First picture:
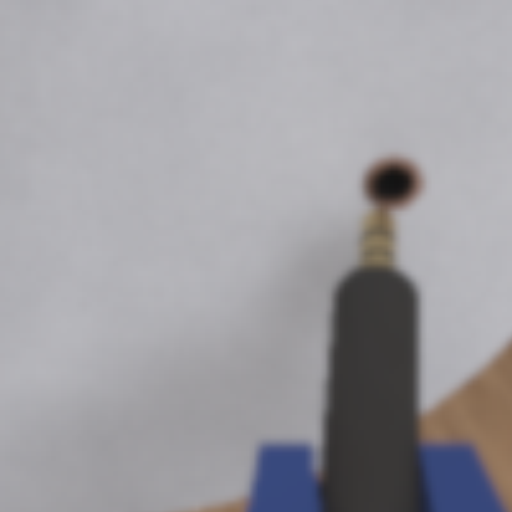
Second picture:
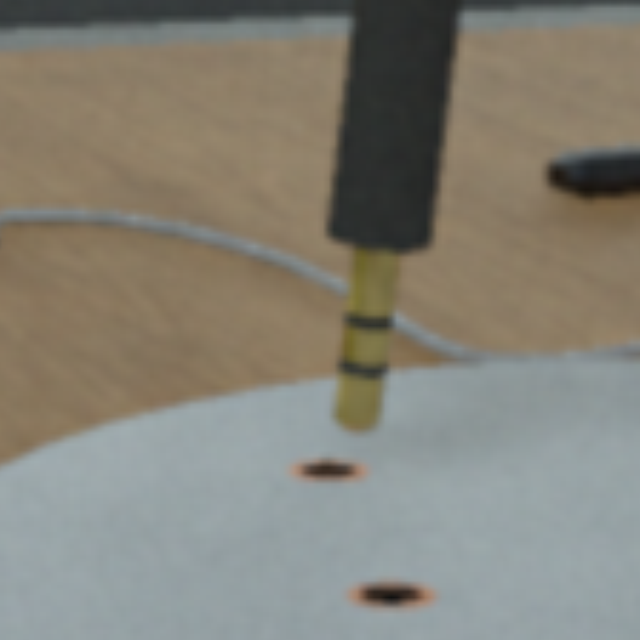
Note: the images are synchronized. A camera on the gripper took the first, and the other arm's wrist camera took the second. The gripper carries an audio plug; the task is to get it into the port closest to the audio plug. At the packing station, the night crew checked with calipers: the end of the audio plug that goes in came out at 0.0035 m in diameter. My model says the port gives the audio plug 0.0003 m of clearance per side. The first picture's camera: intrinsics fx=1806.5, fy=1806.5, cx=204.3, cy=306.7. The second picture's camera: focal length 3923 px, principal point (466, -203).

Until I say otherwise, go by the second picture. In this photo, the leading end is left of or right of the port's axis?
Right
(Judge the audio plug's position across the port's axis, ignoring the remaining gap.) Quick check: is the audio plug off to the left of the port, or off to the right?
It's off to the right.
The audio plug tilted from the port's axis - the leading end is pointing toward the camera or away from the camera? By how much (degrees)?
Away, 1.5 degrees
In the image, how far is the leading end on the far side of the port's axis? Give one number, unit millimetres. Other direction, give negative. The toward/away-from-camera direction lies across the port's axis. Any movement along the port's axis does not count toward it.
2.4
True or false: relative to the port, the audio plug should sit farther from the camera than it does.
False
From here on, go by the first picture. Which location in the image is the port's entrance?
(393, 183)
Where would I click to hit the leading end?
(379, 222)
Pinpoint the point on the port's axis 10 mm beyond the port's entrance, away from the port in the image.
(402, 237)
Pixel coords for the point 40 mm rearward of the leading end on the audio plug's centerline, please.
(369, 484)
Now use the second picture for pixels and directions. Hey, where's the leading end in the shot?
(355, 427)
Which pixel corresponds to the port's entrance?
(328, 471)
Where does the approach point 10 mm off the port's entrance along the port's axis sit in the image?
(331, 334)
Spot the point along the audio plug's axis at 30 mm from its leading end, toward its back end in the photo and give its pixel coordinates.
(405, 21)
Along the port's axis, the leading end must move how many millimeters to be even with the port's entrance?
2.6 mm
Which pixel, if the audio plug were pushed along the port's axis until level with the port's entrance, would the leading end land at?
(354, 462)
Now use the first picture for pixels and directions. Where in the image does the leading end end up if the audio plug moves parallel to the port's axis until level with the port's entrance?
(377, 208)
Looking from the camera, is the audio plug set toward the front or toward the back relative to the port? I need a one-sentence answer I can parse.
It is set toward the back.
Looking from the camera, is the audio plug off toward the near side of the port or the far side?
Far side
